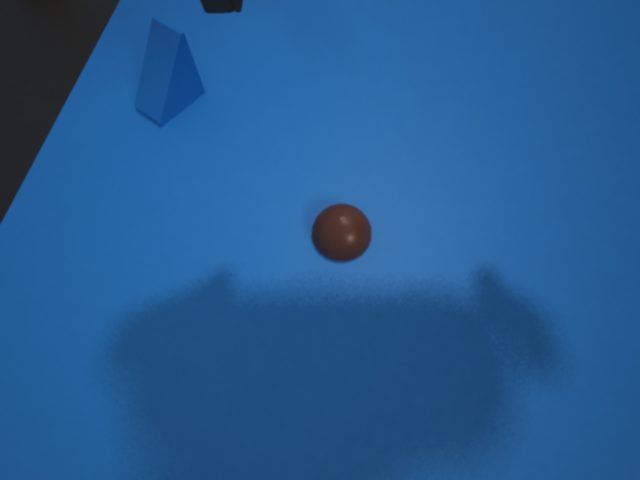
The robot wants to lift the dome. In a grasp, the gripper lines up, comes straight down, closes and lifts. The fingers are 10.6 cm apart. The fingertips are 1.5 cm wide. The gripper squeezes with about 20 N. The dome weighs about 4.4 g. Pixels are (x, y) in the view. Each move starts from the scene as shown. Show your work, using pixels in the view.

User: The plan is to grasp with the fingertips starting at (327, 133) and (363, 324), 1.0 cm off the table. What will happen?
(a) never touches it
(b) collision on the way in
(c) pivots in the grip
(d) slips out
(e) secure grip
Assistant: Way in: clear.
The fingers overlap it by 0.5 cm from their tips.
They meet a corner or a slope.
That's too steep for friction to hold.
Answer: d

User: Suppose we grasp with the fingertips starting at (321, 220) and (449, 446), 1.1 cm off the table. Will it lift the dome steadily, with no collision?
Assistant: Way in: a finger hits the dome at (333, 211).
Answer: No.
